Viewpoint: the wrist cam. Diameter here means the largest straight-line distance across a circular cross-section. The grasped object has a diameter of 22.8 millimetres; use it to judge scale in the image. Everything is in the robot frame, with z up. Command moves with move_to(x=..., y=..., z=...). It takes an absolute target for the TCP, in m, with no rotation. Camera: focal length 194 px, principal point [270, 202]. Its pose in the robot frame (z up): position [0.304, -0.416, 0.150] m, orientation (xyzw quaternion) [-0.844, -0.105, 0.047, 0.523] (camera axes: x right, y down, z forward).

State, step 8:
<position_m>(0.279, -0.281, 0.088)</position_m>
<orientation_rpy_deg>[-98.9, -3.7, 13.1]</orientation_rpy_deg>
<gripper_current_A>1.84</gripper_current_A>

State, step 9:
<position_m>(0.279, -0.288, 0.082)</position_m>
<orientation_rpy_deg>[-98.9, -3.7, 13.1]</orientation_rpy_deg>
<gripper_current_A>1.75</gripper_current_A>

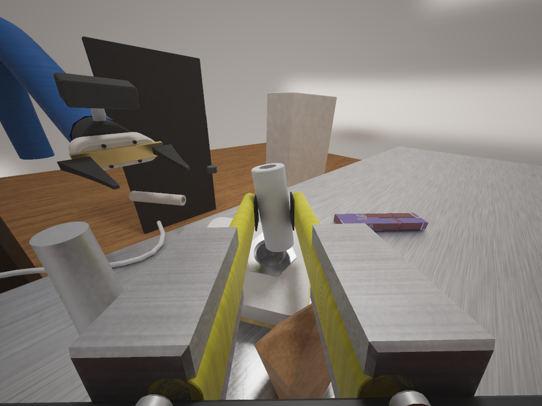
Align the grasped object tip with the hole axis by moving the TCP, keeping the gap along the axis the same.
move_to(x=0.271, y=-0.290, z=0.081)
